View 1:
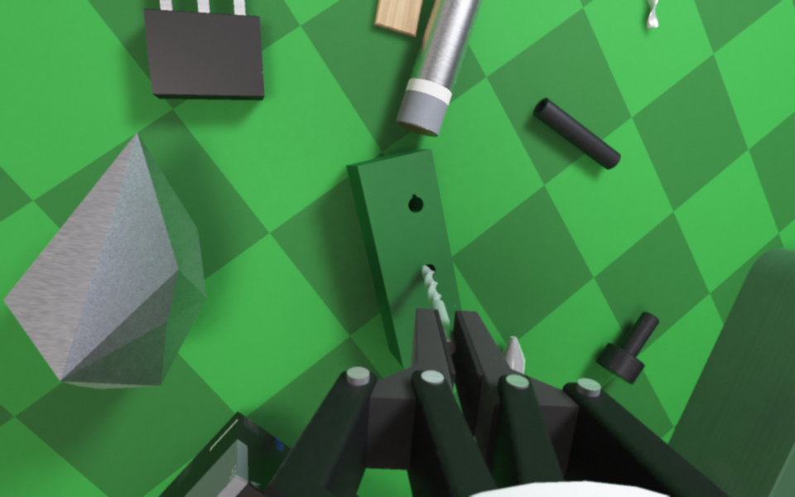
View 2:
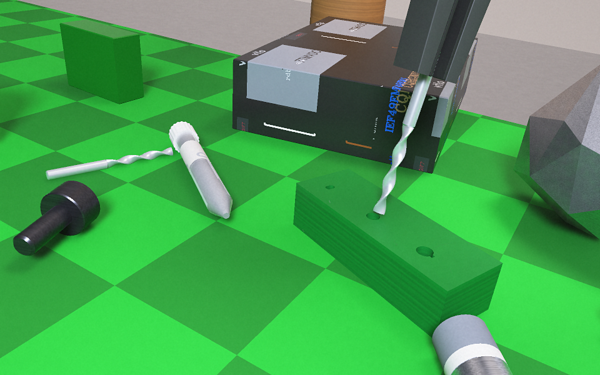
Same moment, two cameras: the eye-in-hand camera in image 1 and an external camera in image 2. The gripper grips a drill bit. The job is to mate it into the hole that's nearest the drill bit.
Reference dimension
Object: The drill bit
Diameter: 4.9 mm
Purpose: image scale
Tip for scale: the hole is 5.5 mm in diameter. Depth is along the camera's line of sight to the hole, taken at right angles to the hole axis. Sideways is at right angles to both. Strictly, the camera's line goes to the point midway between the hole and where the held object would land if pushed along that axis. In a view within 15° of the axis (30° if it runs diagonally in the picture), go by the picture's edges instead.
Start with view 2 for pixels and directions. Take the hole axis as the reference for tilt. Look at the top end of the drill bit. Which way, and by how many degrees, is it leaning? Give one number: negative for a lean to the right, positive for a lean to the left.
-9°

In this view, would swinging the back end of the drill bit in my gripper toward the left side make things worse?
No

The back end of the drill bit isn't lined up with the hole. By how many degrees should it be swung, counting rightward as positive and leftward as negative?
-9°

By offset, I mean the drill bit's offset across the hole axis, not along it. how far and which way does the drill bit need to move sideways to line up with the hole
1.9 mm left

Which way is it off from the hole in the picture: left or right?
Right

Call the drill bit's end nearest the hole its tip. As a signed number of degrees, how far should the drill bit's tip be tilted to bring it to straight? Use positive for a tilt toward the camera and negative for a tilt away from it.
-14°
